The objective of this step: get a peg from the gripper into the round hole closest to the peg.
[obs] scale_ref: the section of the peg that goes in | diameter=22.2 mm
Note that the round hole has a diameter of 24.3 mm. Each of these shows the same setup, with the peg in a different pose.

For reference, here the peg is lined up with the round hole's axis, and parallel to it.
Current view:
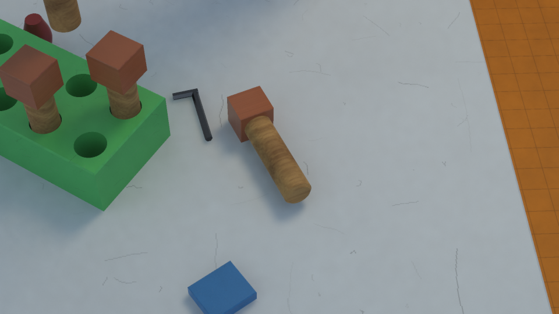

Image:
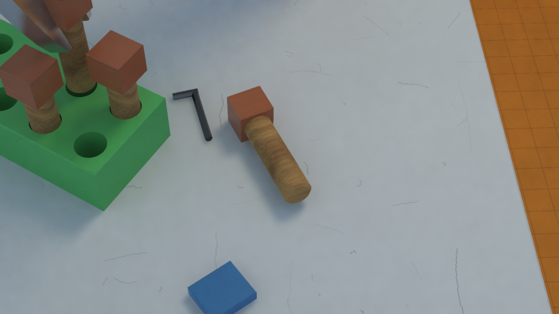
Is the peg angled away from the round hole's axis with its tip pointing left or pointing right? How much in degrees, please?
0°

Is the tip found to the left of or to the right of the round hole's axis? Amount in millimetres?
Right, 1 mm

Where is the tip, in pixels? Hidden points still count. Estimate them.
[81, 84]

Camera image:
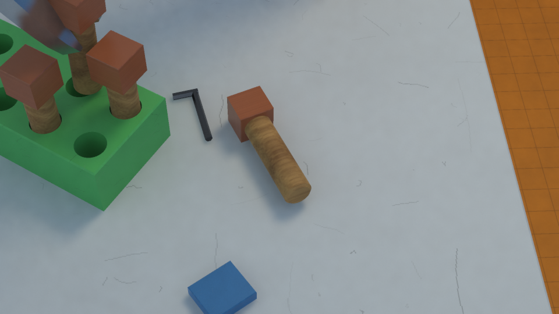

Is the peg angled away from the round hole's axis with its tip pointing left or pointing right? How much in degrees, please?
Left, 3°

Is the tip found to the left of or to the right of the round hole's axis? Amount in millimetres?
Right, 5 mm

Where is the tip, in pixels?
[88, 85]

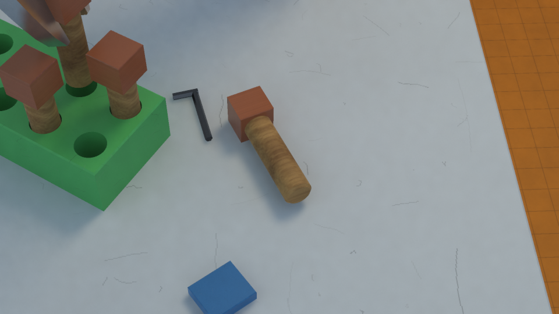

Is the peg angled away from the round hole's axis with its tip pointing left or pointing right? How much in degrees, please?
0°

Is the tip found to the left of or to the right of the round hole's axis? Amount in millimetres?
0 mm

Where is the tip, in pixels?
[80, 78]

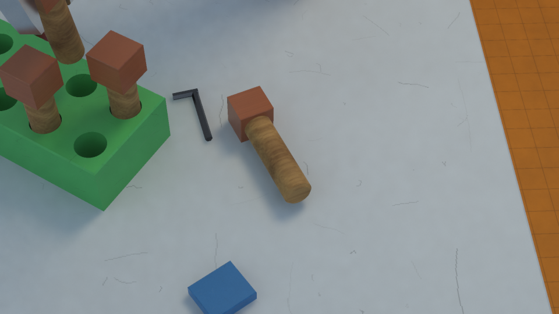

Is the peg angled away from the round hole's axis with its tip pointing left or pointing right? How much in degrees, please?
Right, 5°

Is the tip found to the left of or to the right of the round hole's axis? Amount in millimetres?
Left, 2 mm

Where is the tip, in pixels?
[70, 53]

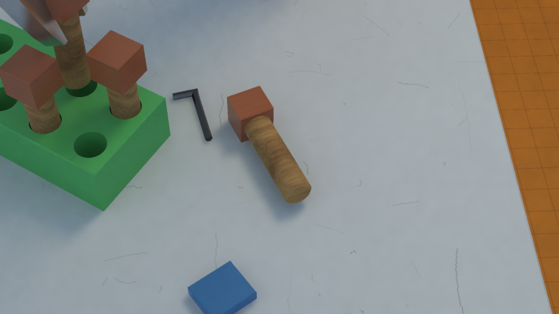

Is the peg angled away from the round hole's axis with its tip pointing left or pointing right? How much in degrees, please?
Left, 2°

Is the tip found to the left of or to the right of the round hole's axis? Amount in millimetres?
Left, 3 mm

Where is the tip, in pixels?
[76, 80]
